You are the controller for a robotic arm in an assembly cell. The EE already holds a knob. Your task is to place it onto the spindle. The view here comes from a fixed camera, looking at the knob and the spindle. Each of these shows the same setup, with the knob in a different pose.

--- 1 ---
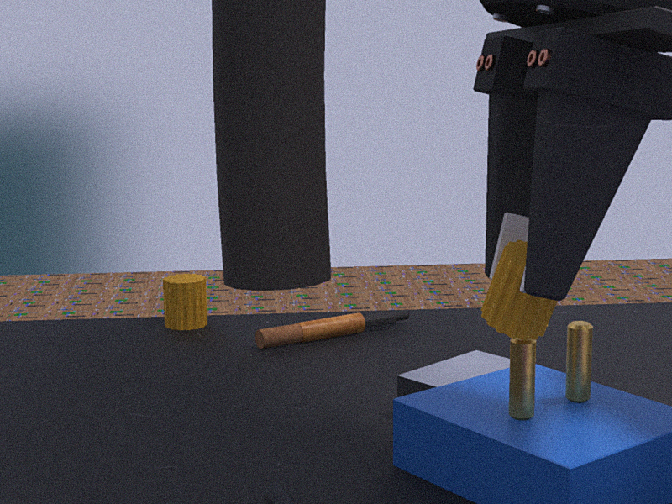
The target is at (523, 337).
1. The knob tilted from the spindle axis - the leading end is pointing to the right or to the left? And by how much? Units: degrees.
Left, 17°
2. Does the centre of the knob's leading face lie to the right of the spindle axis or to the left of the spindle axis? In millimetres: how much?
Left, 3 mm
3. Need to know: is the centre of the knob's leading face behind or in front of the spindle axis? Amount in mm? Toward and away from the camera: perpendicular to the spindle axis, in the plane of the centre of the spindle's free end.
In front, 1 mm
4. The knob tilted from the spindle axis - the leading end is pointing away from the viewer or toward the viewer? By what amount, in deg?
Away, 15°
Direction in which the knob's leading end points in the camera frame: [-0.25, 0.84, 0.48]

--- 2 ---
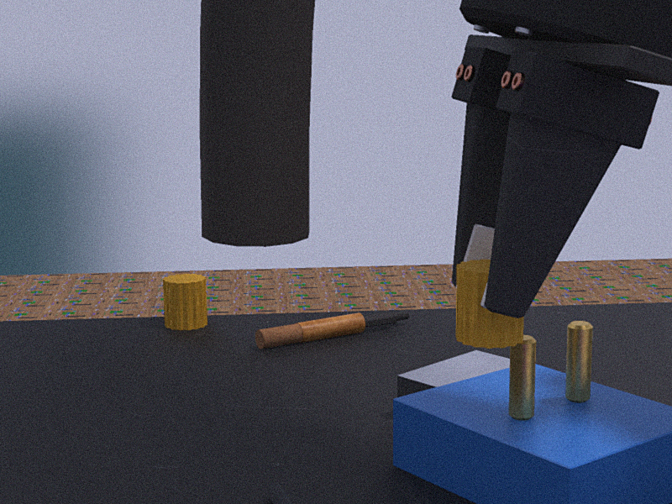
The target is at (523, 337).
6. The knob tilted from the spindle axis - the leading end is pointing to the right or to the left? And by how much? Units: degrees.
0°
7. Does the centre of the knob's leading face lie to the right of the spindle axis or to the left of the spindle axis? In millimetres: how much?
Left, 10 mm
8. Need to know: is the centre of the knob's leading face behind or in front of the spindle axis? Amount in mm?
In front, 3 mm
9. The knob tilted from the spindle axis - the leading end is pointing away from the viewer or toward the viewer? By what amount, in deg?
0°
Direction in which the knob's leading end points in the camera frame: [0.01, 0.98, 0.21]

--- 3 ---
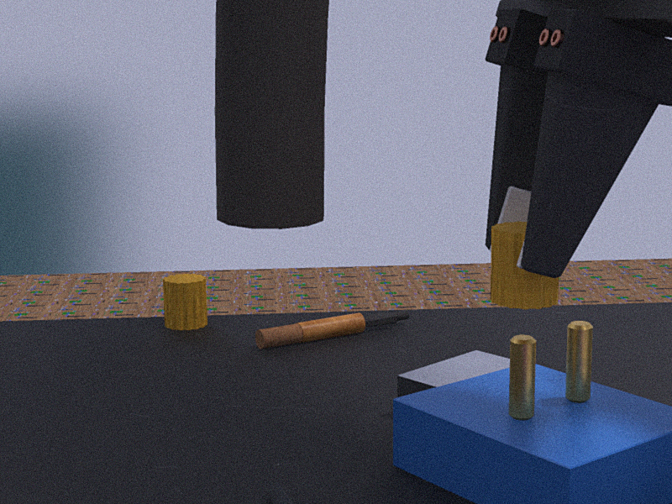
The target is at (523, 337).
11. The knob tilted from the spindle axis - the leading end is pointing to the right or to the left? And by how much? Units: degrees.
0°
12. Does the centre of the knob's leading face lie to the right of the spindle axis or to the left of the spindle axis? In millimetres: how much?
0 mm
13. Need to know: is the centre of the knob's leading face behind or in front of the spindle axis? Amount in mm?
0 mm
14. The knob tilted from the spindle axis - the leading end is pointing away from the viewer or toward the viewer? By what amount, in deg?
0°
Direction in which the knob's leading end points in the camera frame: [0.01, 0.98, 0.21]

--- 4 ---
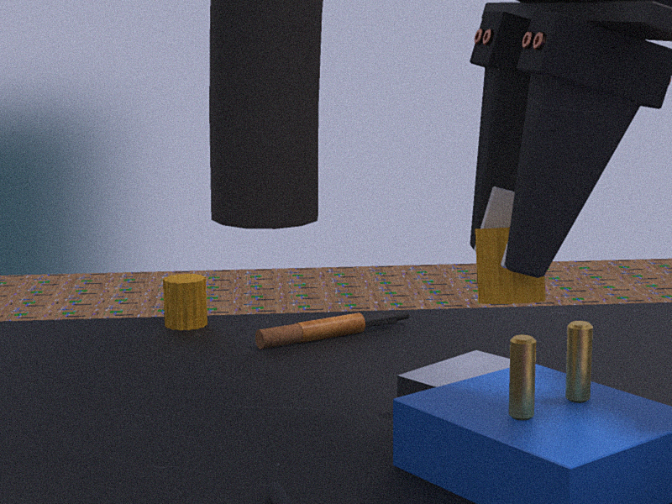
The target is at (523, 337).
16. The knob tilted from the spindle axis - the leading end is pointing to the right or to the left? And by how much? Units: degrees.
Right, 4°
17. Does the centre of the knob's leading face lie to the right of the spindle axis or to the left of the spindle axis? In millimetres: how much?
Left, 4 mm
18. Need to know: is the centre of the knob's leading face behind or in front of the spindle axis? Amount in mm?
Behind, 1 mm
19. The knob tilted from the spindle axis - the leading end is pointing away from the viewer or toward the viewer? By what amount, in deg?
Toward, 11°
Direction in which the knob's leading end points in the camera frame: [0.04, 1.00, 0.01]

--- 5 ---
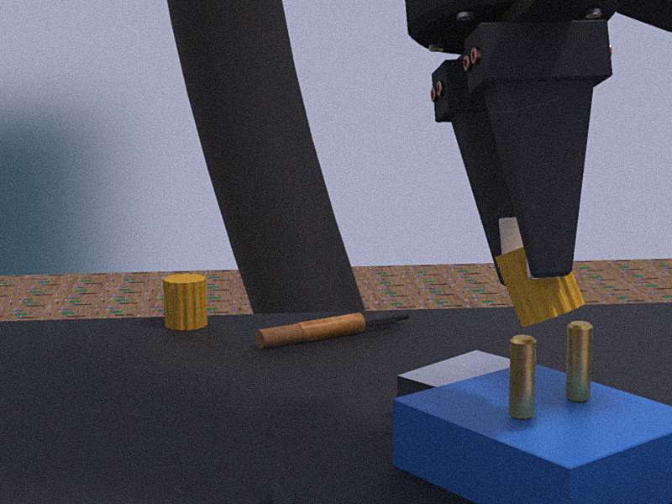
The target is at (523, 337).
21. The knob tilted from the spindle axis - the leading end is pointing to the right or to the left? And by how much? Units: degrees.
Right, 22°
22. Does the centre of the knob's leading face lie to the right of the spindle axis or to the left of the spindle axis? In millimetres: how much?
Right, 9 mm
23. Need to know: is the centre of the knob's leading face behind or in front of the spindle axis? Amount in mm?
Behind, 2 mm
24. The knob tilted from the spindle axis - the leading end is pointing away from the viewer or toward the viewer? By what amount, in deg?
Toward, 10°
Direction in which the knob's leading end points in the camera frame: [0.36, 0.93, -0.04]
